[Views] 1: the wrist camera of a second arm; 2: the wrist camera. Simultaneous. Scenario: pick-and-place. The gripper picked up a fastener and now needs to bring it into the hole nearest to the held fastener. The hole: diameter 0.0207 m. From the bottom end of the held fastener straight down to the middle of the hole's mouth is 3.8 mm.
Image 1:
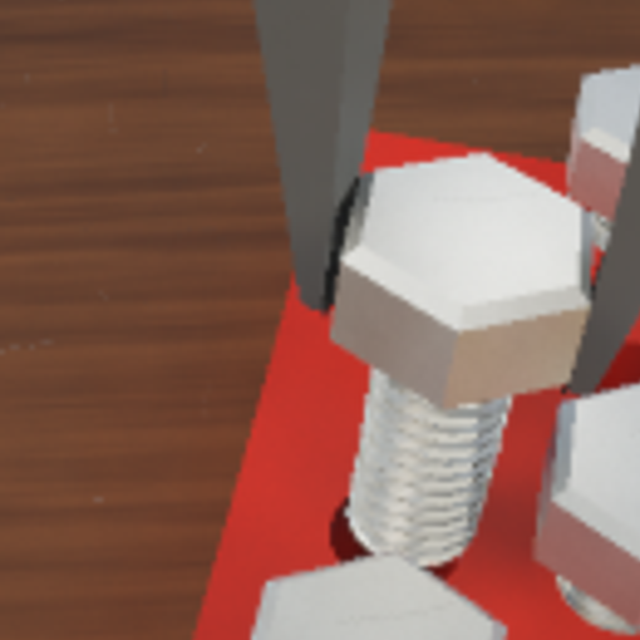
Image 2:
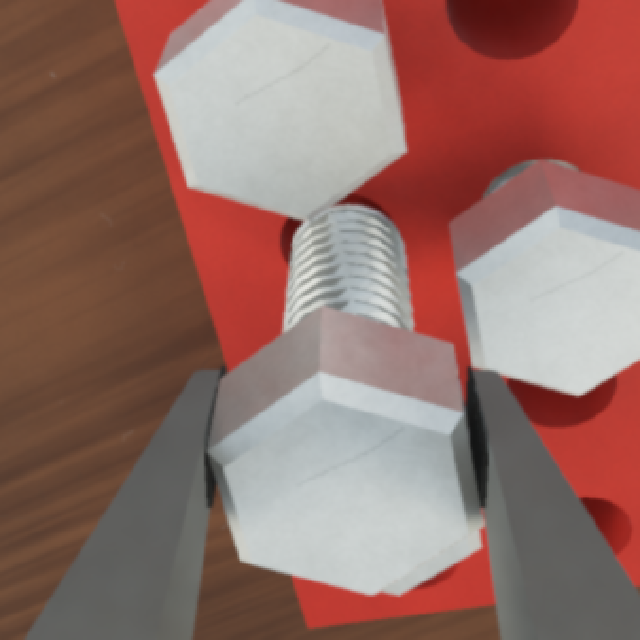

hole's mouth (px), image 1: (397, 536)
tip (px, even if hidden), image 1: (412, 519)
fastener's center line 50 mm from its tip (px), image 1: (466, 263)
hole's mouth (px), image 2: (339, 242)
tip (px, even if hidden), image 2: (348, 251)
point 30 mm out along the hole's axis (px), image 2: (338, 359)
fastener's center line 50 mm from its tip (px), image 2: (348, 463)
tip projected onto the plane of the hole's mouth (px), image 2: (348, 238)
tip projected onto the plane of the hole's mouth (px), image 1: (408, 534)

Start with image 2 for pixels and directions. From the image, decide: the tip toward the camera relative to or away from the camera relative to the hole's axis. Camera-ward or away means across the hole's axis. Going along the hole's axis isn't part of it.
toward

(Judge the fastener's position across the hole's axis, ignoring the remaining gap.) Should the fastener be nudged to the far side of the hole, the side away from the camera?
Yes

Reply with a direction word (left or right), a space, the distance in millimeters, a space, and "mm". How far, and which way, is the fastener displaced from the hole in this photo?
right 1.5 mm

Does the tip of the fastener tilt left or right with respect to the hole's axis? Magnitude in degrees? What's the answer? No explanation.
0°

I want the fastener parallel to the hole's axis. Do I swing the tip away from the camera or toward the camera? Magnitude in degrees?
toward, 3°

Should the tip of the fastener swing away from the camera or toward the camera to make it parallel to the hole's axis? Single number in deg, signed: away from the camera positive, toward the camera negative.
-3

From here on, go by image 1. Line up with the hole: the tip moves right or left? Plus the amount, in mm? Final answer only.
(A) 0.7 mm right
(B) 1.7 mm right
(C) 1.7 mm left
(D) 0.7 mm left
C

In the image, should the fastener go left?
Yes
